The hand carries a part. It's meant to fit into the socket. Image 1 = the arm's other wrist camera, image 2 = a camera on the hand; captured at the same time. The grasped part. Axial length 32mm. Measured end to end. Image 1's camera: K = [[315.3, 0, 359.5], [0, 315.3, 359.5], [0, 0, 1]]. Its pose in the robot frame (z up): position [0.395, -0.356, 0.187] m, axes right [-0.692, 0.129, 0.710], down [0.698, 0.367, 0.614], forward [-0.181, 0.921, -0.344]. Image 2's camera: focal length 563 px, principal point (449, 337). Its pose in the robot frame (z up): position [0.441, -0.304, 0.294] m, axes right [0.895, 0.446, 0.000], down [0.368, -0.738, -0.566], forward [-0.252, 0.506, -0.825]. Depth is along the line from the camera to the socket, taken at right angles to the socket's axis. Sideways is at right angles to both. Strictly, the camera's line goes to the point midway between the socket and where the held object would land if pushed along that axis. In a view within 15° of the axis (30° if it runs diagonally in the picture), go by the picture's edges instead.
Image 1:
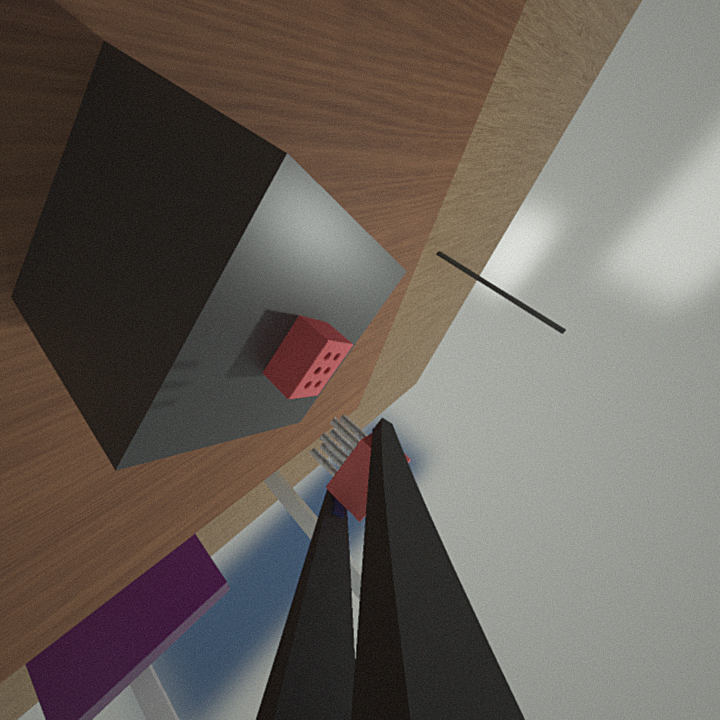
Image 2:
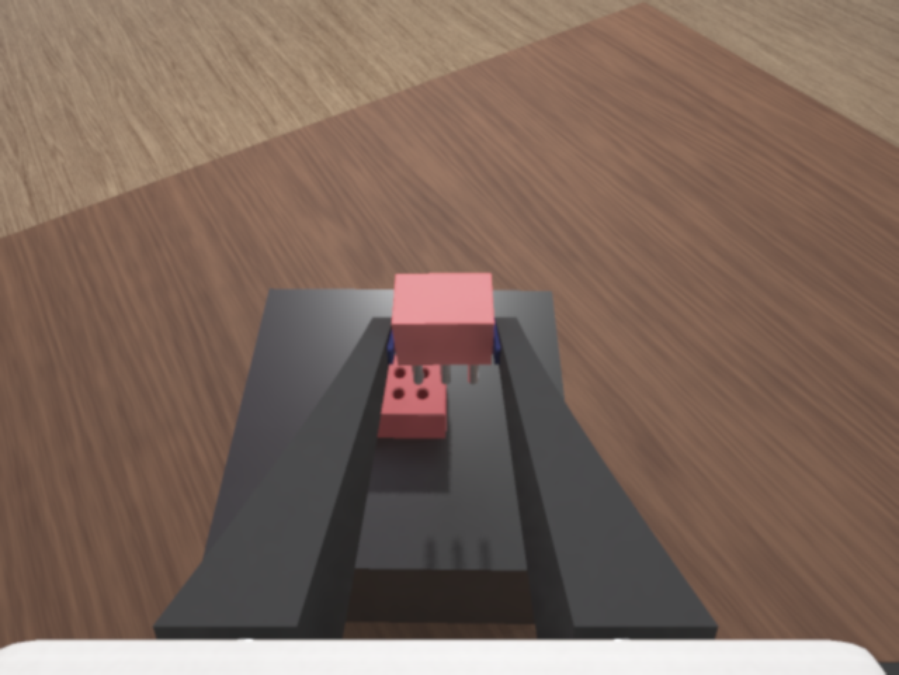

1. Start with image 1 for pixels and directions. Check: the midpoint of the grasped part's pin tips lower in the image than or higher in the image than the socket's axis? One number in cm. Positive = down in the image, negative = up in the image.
1.75
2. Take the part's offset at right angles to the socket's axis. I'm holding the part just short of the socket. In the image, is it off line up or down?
down
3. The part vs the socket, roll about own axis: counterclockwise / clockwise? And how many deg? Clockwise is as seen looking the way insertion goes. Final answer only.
Counterclockwise, 0.6°
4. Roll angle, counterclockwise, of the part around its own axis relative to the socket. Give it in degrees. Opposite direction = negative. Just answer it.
0.6
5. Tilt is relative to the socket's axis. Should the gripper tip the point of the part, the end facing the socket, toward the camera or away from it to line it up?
Away from it
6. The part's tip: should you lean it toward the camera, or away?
away
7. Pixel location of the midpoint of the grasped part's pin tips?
(327, 433)
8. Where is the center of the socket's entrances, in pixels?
(322, 370)
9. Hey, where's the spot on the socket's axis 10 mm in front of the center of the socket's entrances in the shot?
(338, 385)
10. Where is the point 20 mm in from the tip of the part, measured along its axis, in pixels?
(363, 467)
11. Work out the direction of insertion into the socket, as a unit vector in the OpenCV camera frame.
[-0.71, -0.61, 0.34]
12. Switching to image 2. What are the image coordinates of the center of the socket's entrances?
(399, 383)
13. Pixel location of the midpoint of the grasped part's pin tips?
(445, 368)
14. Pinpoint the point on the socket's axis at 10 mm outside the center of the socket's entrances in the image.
(396, 367)
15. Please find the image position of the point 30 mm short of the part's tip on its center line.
(443, 302)
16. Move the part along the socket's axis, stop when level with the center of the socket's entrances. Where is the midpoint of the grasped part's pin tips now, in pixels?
(446, 402)
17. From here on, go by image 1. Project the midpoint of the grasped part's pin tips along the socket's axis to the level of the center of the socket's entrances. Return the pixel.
(294, 399)
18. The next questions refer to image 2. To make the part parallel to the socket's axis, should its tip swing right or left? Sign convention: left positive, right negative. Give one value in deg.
0.7
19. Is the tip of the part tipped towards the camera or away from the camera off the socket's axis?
Towards
